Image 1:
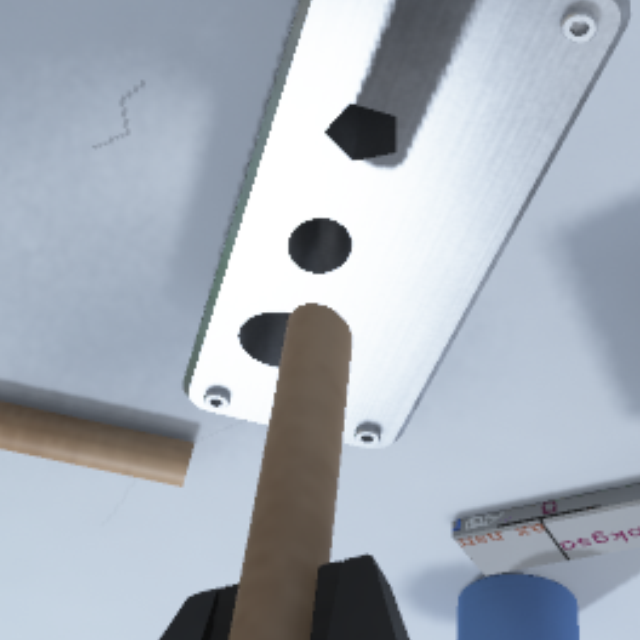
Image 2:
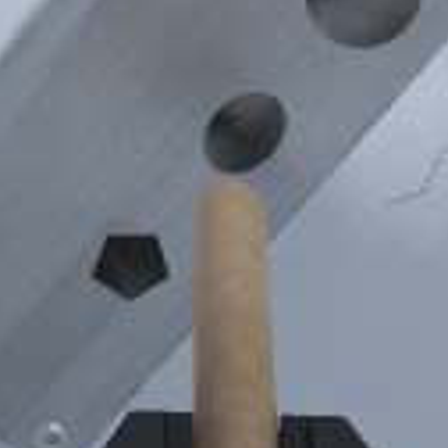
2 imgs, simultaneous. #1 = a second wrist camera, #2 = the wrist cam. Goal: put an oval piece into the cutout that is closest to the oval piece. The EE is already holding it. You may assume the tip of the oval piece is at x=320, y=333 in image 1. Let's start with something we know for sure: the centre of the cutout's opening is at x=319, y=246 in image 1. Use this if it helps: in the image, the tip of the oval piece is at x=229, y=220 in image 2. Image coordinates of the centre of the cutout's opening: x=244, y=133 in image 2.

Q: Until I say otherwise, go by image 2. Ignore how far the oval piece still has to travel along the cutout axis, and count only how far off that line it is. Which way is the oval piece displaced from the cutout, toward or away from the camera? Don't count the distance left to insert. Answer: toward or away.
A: away

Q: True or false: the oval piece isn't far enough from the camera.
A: False

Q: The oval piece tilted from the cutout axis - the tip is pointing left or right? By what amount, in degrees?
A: Right, 6.4°

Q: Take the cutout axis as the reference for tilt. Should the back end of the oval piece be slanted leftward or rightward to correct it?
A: It should be slanted rightward.

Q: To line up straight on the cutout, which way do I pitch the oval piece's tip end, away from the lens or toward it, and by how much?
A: Away from the lens, 4.9°

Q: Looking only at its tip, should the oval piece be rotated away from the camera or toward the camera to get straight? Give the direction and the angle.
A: Away from the camera, 4.9°

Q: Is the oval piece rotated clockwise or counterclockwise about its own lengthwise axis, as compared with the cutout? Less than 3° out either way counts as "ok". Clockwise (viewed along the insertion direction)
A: Counterclockwise

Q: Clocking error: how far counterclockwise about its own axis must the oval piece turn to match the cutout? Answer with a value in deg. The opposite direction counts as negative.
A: -38.1

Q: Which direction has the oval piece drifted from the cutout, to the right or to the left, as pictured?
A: It has drifted to the left.

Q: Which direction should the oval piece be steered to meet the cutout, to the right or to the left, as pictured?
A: It should be steered to the right.
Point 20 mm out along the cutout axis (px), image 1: x=294, y=378
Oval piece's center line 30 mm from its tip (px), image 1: x=285, y=578
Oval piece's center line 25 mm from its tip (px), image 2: x=234, y=395
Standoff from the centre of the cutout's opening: 15.8 mm
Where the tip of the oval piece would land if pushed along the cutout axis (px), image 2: x=214, y=148
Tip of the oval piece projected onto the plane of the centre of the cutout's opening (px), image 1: x=338, y=232

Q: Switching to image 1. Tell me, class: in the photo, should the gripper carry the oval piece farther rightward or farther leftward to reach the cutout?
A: It should carry it farther leftward.
